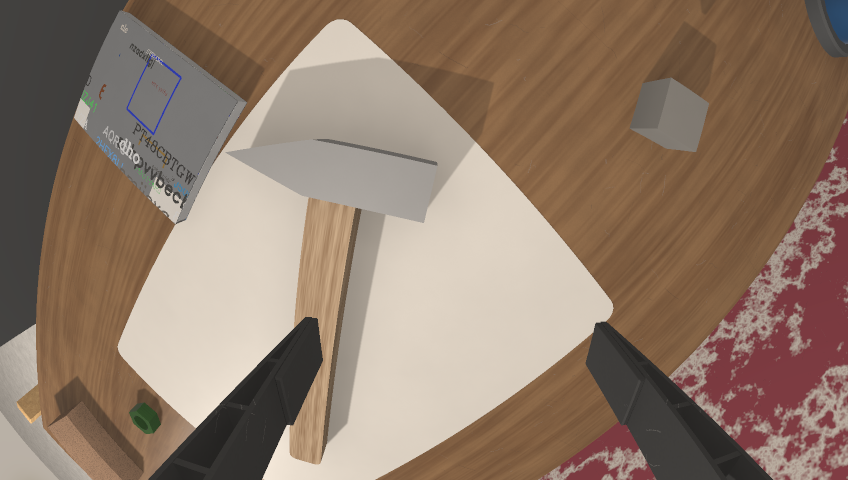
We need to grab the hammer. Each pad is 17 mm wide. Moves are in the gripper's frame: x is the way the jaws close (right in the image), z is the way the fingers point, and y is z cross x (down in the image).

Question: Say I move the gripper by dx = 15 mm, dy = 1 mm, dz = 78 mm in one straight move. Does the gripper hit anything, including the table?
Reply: No.
